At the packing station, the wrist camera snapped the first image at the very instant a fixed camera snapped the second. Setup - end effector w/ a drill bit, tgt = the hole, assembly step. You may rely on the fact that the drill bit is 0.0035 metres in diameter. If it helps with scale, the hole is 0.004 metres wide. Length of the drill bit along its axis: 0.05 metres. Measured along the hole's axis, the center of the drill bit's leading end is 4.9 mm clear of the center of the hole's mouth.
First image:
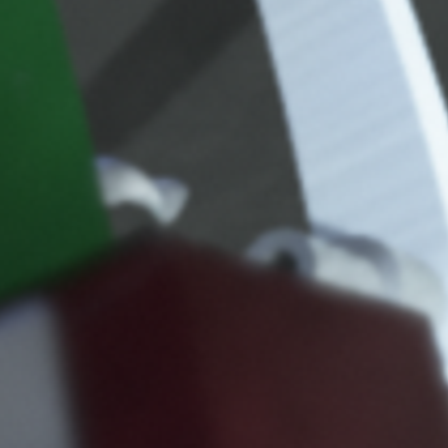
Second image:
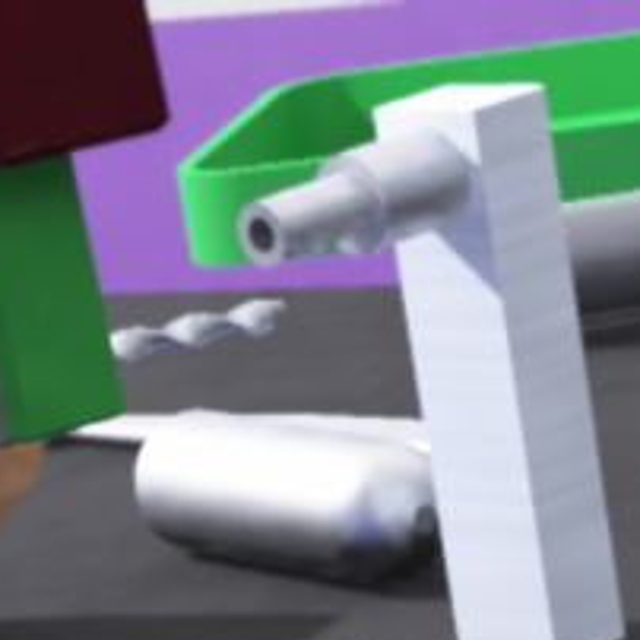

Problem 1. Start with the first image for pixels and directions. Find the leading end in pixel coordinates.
(174, 203)
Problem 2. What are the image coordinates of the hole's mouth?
(276, 273)
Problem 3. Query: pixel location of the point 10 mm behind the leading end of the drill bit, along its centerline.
(106, 181)
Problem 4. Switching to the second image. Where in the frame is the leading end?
(276, 313)
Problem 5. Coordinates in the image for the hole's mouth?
(261, 235)
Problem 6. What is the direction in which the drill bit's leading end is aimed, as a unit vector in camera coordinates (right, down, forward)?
[0.75, -0.25, 0.61]
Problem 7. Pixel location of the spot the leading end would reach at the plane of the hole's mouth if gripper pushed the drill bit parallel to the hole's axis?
(309, 302)
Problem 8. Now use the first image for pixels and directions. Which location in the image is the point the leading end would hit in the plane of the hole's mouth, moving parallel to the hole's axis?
(205, 216)
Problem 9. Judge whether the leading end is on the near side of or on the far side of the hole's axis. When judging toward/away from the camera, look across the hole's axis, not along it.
Far side
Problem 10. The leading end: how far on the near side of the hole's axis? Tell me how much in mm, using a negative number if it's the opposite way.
-9
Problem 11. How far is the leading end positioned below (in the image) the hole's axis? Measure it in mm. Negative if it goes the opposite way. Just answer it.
-2
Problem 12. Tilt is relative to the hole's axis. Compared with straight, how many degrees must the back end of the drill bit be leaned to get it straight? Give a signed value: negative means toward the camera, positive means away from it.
+5.0°
